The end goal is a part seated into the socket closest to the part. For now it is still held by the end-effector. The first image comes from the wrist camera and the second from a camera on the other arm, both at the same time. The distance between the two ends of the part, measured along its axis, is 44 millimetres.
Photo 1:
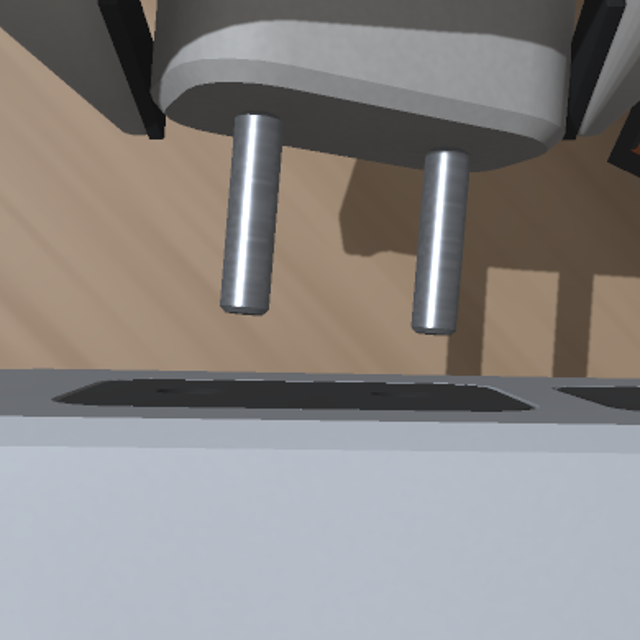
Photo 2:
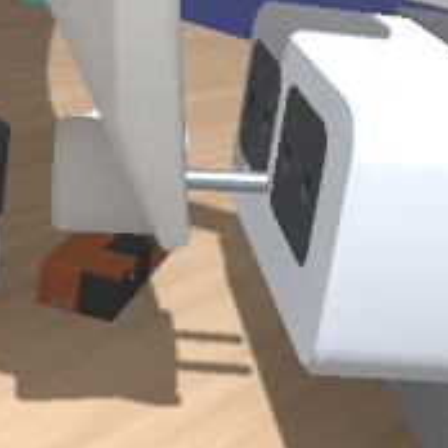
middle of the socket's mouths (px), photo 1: (299, 392)
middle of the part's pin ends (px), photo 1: (342, 324)
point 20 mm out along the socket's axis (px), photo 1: (303, 164)
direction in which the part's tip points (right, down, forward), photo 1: [-0.08, 1.00, 0.01]
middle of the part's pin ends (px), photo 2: (261, 182)
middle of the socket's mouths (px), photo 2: (295, 171)
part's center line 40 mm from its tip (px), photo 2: (76, 173)
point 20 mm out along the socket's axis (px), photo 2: (204, 163)
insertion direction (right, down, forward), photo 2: [0.98, 0.10, 0.19]
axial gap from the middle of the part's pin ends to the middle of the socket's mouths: 6 mm
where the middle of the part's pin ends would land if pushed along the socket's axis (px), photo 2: (288, 184)
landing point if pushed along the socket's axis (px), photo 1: (341, 389)
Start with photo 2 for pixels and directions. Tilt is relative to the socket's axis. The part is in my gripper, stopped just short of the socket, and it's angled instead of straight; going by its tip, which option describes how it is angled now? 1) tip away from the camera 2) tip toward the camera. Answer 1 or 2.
2
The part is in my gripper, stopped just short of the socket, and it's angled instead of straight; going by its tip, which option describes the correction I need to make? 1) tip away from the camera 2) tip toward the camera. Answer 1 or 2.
1
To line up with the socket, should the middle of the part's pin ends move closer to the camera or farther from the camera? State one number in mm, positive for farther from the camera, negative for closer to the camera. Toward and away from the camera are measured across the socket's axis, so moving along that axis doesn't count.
-5
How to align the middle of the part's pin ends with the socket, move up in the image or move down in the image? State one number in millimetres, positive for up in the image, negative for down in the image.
+3
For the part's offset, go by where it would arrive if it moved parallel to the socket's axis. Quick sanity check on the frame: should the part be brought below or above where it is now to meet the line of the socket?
Above
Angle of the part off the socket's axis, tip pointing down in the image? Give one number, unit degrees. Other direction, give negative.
-2
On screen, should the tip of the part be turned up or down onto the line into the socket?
down
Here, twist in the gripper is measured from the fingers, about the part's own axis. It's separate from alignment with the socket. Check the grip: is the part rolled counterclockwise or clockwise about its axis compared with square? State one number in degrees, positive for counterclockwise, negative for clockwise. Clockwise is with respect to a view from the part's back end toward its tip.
+23
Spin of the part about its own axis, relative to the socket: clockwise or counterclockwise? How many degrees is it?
counterclockwise, 20 degrees
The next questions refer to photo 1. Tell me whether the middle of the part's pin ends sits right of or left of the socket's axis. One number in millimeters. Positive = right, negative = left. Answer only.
+4
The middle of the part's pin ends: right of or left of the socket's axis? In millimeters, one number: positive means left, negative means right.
-4
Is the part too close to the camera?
No.
